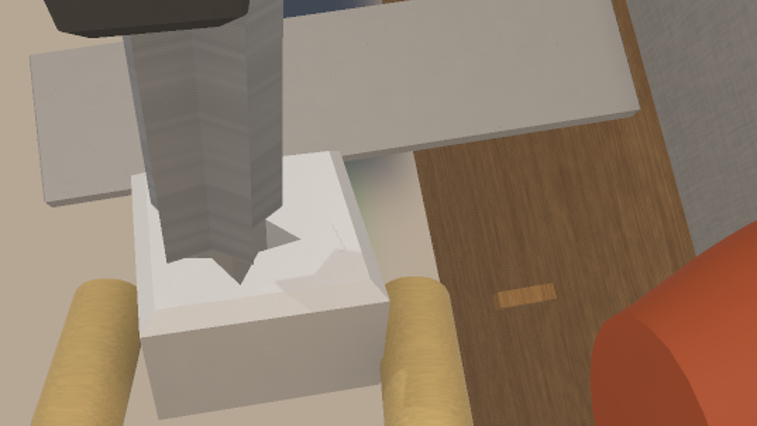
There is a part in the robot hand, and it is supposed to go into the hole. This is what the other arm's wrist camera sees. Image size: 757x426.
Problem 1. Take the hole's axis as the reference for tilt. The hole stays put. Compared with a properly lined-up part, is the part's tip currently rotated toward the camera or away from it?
The tip is rotated 3° away from the camera.
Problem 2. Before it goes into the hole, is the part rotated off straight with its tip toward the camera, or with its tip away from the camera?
It's rotated with its tip away from the camera.
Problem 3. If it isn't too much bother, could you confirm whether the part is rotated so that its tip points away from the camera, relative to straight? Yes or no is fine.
Yes
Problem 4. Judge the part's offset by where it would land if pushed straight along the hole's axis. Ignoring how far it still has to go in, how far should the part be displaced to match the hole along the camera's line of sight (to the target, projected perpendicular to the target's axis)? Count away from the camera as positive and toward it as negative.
+9 mm
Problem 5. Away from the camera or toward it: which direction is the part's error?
Toward the camera.
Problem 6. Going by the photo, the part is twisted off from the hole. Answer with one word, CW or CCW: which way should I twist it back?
CW
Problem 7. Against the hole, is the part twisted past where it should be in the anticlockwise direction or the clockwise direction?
anticlockwise
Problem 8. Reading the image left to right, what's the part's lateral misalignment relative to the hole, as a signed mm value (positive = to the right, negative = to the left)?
-2 mm
